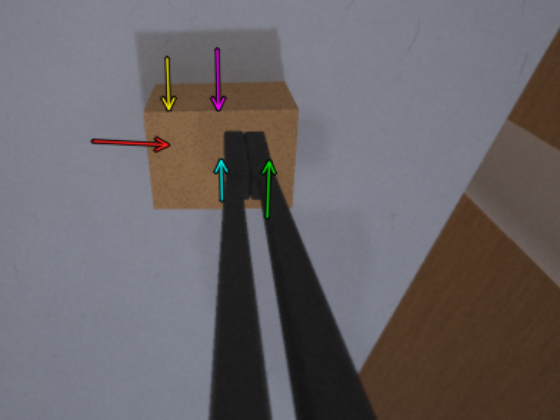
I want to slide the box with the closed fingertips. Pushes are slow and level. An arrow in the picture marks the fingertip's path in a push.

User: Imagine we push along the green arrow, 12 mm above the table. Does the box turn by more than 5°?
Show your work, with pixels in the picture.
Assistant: The push goes from (267, 217) to (269, 161).
In the picture, it goes mostly up.
The center of mass is at (220, 144). Projected to the push's height, it's at (220, 138).
The push's line passes right of the center of mass.
Pushing up, right of the center of mass, turns it counterclockwise.
Answer: Yes
